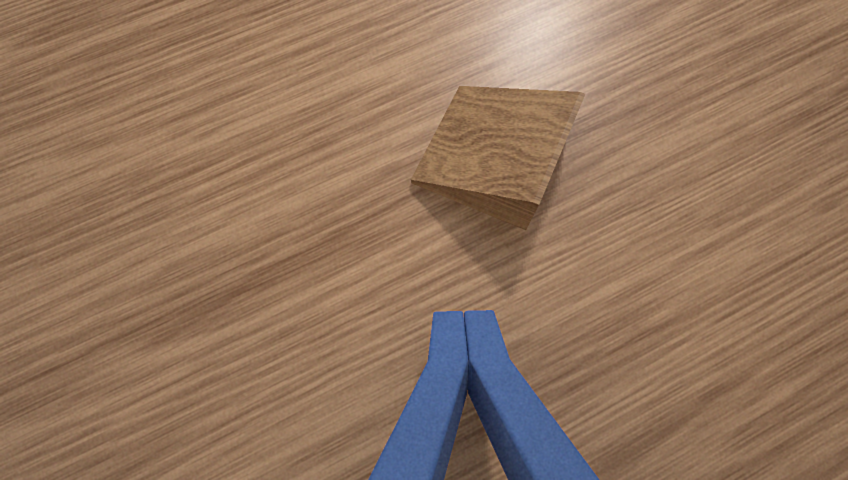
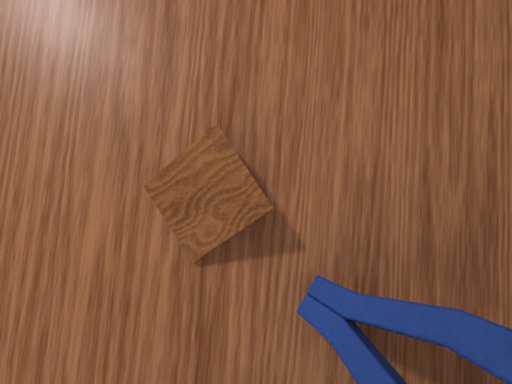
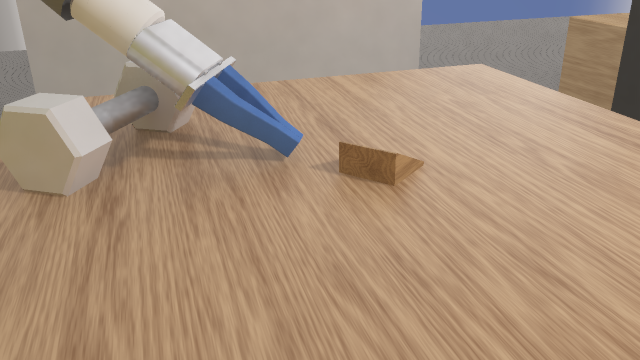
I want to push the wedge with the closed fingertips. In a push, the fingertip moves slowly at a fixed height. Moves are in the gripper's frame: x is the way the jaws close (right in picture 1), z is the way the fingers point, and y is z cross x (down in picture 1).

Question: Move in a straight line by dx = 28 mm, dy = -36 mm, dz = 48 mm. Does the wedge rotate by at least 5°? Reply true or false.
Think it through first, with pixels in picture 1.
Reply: The push goes from (463, 329) to (533, 163).
In picture 1, it goes mostly up.
The center of mass is at (508, 151).
The push's line passes right of the center of mass.
Pushing up, right of the center of mass, turns it counterclockwise.
Answer: true

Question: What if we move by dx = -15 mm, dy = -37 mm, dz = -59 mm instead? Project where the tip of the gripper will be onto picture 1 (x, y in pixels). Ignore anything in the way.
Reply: (408, 414)
